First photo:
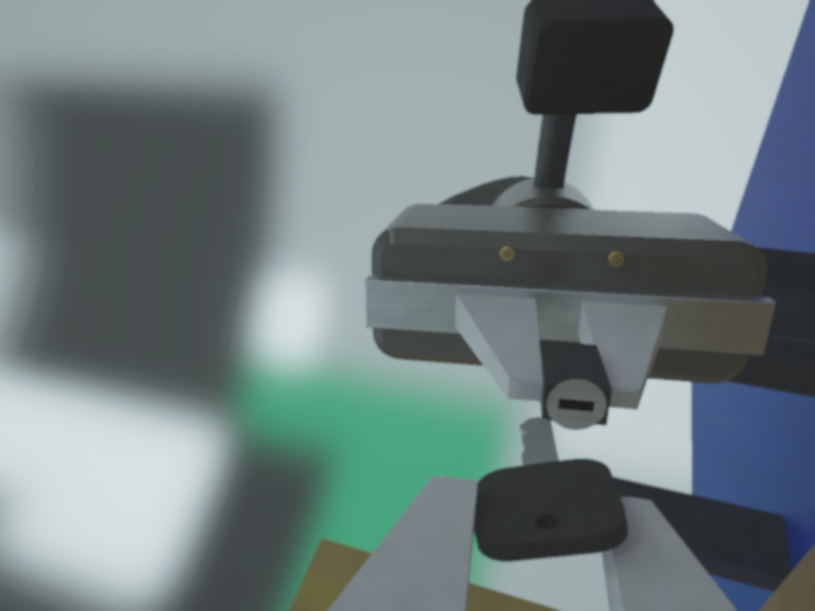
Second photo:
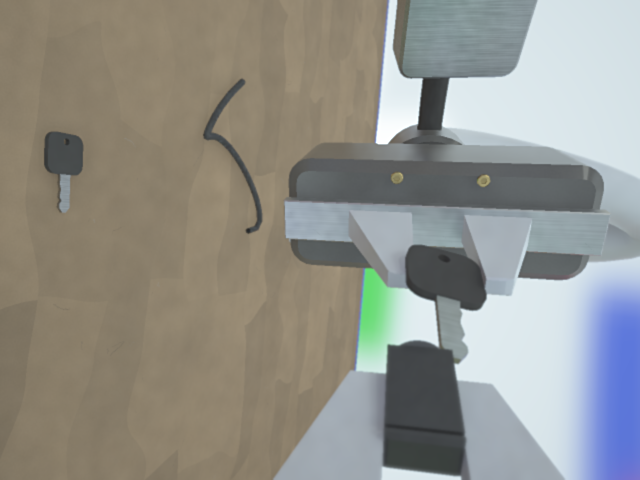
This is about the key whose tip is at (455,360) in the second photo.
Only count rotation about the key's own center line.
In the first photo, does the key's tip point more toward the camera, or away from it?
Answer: Away

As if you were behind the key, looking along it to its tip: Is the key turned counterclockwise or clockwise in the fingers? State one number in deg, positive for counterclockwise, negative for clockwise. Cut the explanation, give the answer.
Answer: 15
